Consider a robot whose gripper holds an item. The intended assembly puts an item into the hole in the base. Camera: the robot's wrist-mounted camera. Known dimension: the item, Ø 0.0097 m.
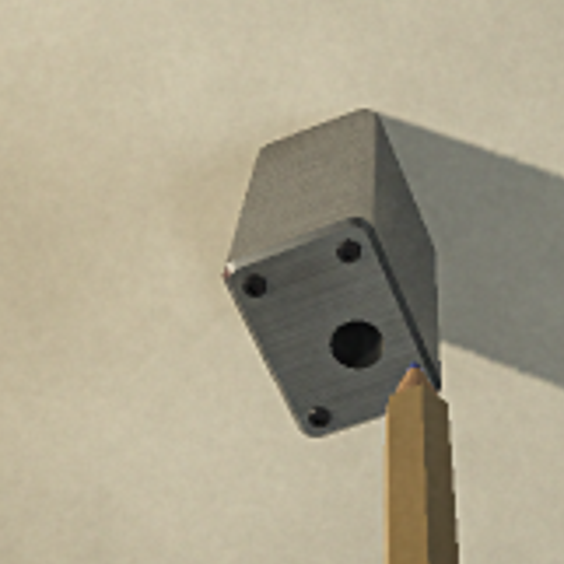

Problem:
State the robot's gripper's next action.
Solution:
Move the item 9.8 mm left and 18.9 mm farther from the camera. Then push it straight in.

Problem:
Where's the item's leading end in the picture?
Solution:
(414, 364)

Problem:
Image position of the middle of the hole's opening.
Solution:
(357, 345)

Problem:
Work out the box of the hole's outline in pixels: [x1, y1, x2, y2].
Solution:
[329, 320, 385, 369]

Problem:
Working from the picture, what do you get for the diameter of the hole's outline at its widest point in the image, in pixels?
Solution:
55 px

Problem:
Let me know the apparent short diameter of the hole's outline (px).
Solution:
48 px

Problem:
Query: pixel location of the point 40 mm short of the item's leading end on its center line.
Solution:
(419, 509)

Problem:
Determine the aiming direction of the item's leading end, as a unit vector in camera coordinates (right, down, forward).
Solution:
[0.00, -0.51, 0.86]

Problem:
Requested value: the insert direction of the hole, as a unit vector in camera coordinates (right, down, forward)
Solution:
[0.00, -0.53, 0.85]

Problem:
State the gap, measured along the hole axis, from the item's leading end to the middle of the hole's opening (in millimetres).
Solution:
40.7 mm

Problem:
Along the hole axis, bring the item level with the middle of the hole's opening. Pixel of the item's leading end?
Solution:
(413, 254)

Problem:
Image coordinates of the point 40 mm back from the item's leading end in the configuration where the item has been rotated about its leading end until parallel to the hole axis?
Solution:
(416, 517)
